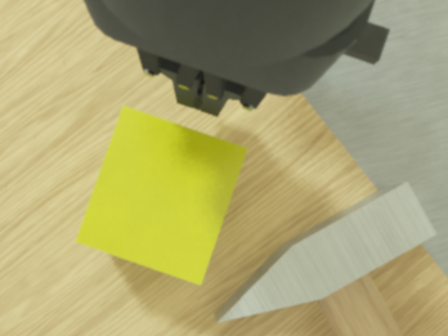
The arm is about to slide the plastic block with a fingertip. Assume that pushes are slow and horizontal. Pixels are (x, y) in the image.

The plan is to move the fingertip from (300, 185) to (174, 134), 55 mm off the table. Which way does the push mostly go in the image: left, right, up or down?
left

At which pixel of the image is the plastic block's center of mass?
(164, 198)

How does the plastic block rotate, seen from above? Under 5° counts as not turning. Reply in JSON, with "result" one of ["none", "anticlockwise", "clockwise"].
{"result": "anticlockwise"}
